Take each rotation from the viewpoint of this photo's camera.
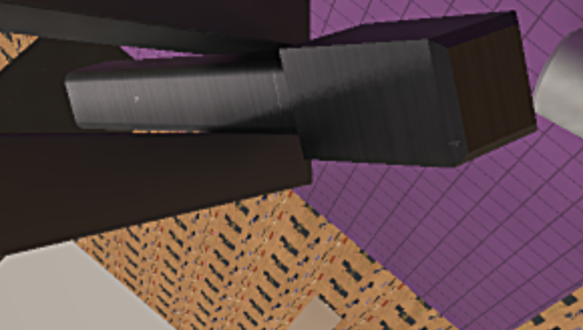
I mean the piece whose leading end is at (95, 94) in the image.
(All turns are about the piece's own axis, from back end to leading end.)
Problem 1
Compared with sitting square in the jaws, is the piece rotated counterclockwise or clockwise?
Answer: counterclockwise
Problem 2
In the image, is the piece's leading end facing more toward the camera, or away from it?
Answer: away
